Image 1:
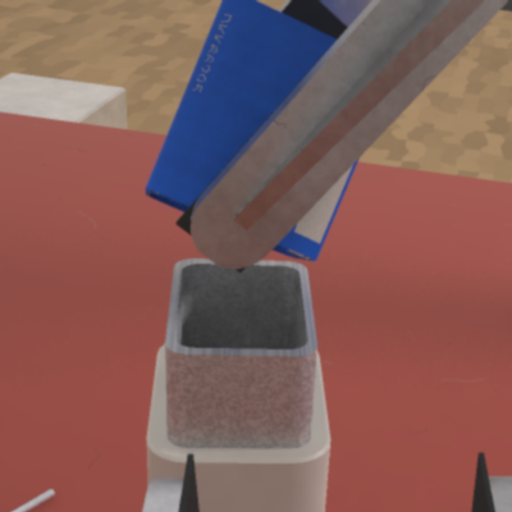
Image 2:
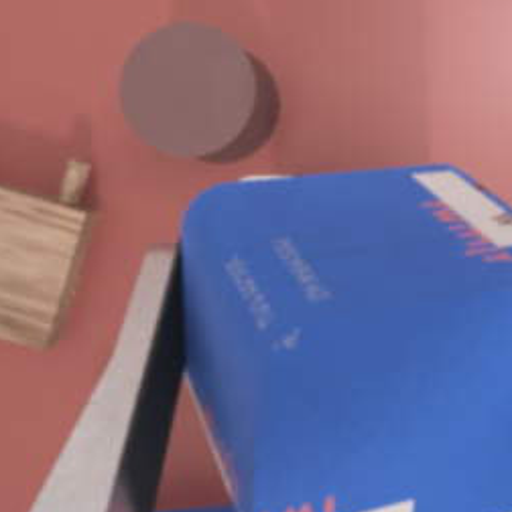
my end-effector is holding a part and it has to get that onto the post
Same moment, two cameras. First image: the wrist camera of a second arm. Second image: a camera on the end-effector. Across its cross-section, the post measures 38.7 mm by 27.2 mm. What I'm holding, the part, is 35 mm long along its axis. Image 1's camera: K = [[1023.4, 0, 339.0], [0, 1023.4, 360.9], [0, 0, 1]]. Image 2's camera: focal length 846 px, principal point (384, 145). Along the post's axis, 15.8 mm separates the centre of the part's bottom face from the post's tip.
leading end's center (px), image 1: (224, 226)
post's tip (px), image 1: (241, 303)
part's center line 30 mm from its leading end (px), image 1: (287, 74)
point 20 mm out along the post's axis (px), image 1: (243, 206)
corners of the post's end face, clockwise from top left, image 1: (175, 258), (306, 261), (319, 356), (163, 354)
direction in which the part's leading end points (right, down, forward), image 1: [-0.39, 0.92, 0.05]
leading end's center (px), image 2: (332, 273)
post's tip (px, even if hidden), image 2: (335, 283)
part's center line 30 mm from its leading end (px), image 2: (429, 398)
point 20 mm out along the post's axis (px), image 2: (329, 302)
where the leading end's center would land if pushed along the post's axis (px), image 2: (336, 262)
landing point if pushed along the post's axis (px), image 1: (223, 302)
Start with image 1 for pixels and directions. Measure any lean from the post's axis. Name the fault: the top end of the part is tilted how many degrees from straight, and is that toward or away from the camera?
26 degrees away from the camera
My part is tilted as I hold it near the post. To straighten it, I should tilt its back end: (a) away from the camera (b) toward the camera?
b
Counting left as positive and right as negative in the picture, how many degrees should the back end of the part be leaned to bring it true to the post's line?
21°
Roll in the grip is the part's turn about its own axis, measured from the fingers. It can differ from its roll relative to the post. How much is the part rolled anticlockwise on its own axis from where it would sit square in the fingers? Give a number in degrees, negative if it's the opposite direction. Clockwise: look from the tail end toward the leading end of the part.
-5
